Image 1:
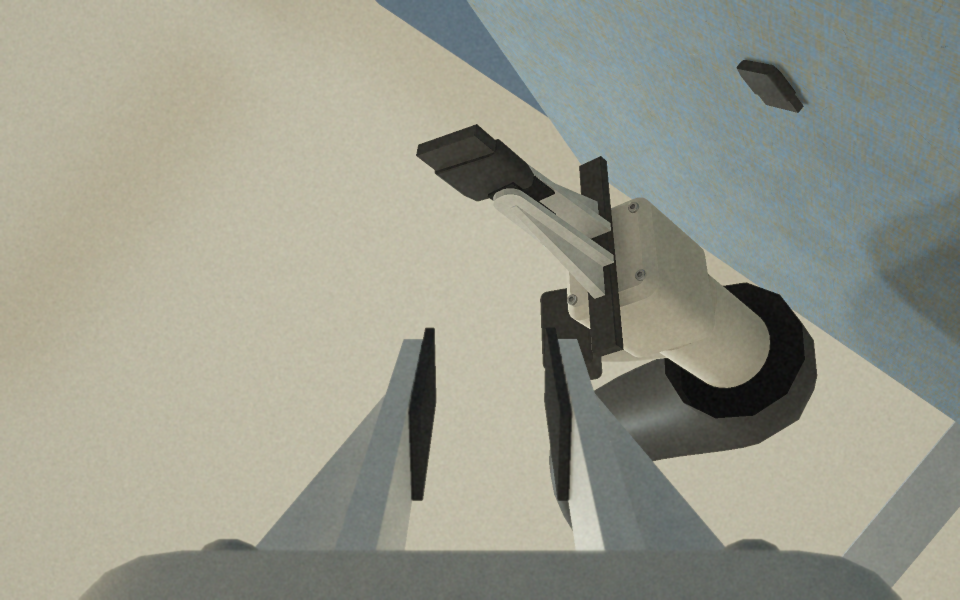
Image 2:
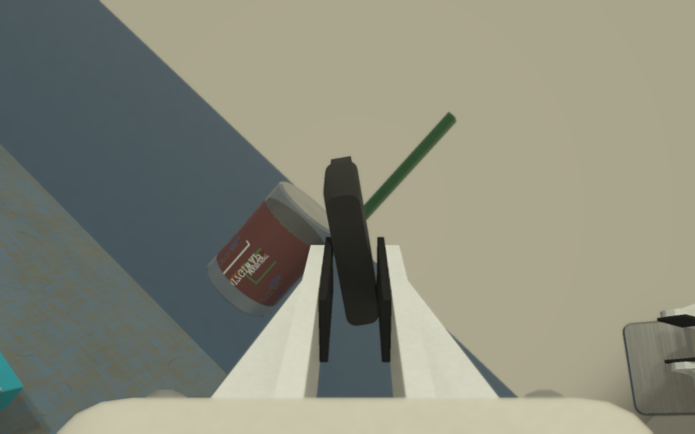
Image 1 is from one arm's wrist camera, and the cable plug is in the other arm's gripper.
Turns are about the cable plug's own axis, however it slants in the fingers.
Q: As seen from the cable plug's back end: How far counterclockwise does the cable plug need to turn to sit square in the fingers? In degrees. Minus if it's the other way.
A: -9
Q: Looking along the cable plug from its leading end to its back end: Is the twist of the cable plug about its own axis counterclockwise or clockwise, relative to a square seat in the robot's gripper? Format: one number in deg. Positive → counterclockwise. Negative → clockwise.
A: -9
